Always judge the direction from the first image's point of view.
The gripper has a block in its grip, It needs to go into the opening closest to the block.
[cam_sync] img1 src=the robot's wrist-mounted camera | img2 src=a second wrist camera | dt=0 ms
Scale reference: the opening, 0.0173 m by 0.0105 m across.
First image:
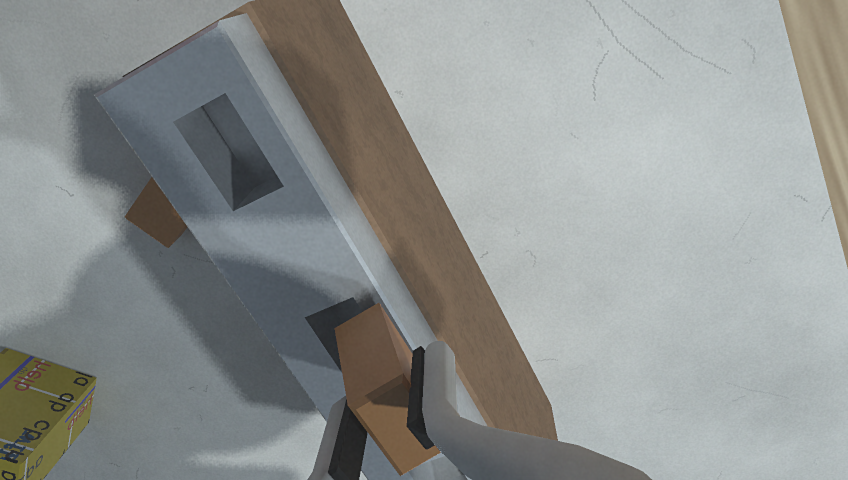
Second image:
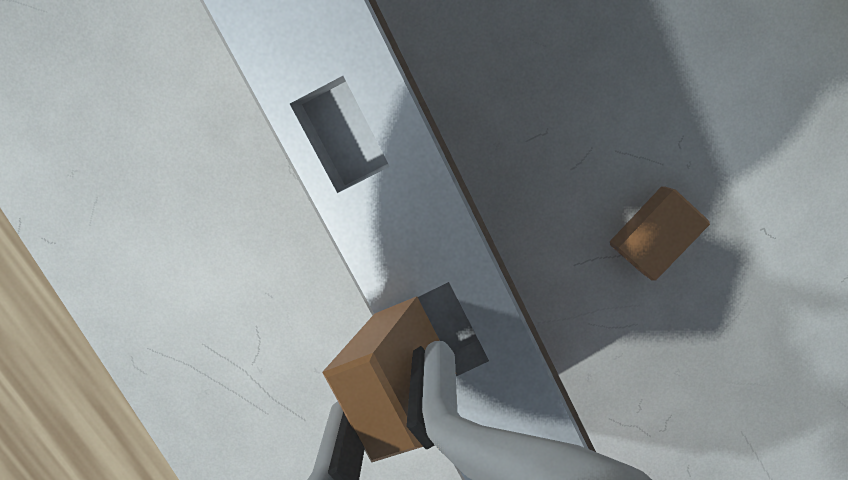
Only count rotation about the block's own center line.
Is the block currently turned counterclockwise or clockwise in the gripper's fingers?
Clockwise

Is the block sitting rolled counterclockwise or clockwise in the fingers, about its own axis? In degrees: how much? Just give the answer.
Clockwise, 8°
